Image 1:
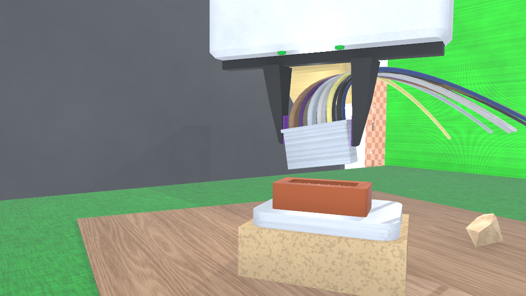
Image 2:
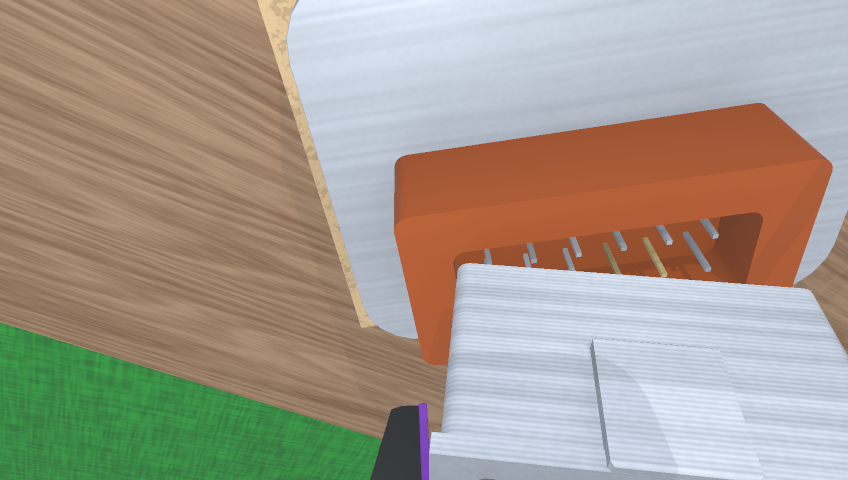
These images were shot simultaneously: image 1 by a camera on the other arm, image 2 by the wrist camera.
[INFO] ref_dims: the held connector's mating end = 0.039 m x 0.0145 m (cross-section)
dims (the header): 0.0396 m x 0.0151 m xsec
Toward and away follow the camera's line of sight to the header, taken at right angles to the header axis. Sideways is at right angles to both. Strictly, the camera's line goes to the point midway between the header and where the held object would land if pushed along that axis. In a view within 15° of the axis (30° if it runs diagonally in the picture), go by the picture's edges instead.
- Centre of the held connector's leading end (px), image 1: (322, 165)
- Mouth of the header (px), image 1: (322, 182)
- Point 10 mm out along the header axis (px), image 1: (323, 165)
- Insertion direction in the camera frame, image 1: [-0.01, 1.00, 0.06]
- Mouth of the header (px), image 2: (603, 275)
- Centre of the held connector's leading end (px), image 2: (618, 317)
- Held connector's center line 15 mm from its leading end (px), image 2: (640, 429)
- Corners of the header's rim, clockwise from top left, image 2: (451, 253), (766, 210), (742, 295), (463, 331)
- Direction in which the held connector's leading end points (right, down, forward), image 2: [0.11, -0.64, 0.76]
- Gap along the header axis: 9.7 mm
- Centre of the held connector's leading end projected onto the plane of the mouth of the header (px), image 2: (596, 264)
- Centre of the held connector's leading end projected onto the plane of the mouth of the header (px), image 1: (322, 181)
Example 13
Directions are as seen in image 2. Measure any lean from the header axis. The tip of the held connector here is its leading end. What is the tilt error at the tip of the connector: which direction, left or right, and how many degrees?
Right, 8°
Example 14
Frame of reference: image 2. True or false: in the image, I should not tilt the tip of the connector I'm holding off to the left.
False
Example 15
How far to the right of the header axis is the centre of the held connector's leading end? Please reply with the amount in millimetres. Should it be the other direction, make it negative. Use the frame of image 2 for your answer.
-0.3
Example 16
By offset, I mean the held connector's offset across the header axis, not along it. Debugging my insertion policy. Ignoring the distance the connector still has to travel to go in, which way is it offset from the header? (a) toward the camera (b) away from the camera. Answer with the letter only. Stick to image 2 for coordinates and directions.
a
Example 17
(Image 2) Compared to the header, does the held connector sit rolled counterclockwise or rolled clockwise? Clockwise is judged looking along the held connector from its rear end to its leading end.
Clockwise
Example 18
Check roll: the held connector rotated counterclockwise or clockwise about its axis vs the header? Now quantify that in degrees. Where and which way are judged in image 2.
8° clockwise
